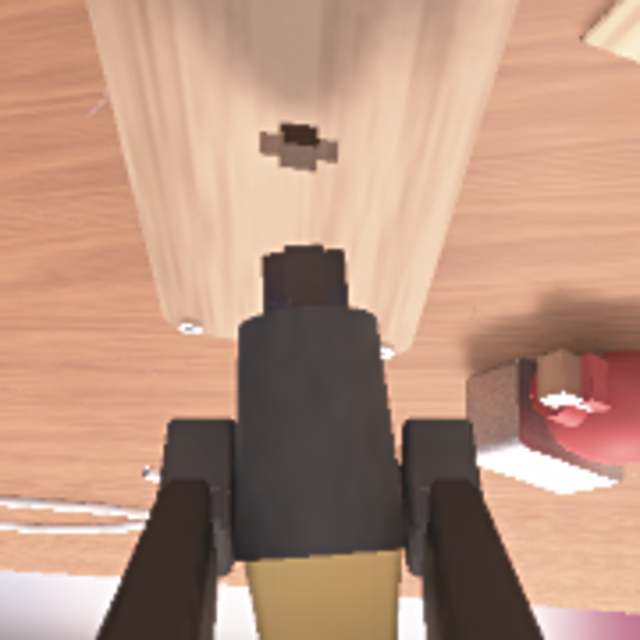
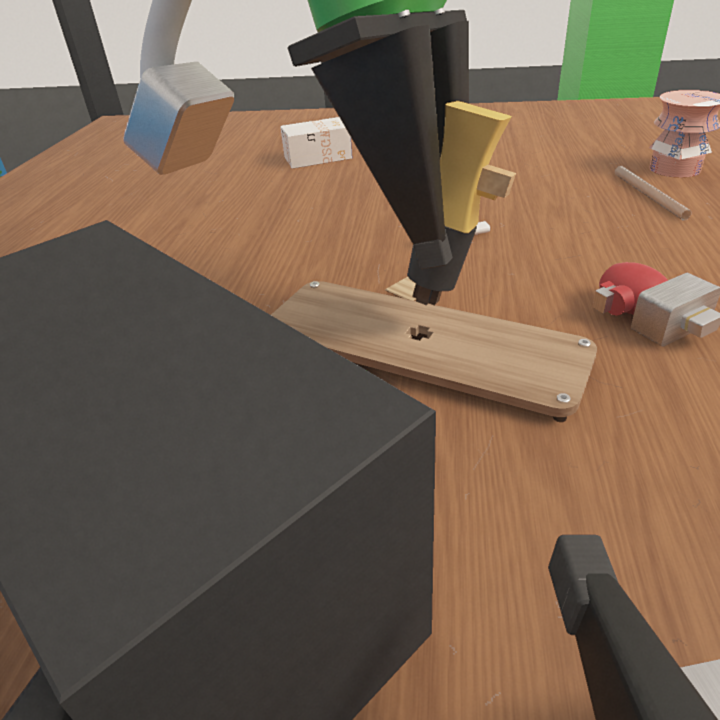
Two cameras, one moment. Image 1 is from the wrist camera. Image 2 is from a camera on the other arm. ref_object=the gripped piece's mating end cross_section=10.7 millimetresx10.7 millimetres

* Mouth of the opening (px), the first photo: (298, 148)
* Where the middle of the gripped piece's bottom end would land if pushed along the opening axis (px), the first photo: (316, 156)
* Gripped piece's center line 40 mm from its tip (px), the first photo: (325, 597)
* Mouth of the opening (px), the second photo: (419, 332)
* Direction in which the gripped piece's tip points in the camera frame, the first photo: [-0.07, -0.92, 0.39]
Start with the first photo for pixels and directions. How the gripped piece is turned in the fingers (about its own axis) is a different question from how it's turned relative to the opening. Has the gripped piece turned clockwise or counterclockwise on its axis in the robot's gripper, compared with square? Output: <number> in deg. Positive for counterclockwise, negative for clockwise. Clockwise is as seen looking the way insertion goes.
0
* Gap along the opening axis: 1.57 cm
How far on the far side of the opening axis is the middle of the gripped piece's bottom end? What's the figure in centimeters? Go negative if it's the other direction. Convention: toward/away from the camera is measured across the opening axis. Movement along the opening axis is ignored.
+0.15
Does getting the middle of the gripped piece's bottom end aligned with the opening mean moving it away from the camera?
No
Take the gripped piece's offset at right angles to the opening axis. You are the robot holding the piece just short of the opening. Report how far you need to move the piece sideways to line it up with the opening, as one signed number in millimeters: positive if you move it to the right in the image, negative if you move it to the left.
-2.8 mm
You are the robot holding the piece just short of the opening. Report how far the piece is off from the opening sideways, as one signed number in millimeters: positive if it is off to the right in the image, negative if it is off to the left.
+2.8 mm
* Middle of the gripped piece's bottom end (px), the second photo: (425, 299)
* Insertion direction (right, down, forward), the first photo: [0.11, -0.82, 0.56]
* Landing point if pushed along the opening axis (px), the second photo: (425, 330)
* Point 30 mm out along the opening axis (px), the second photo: (419, 271)
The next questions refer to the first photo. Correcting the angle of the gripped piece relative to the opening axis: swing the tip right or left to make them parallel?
Right
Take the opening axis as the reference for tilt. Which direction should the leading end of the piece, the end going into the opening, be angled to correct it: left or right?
right
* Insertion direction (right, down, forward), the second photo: [0.06, 0.80, 0.60]
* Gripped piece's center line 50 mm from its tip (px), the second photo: (458, 183)
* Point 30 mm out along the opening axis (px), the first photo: (266, 353)
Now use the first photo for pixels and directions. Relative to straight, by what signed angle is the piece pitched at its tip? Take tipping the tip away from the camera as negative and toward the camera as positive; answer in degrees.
+10°
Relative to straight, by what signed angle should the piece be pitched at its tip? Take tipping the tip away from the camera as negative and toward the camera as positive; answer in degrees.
-10°
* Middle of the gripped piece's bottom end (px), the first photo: (303, 256)
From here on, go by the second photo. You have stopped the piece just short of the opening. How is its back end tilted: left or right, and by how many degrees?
Right, 14°
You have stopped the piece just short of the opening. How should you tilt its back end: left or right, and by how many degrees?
Left, 14°
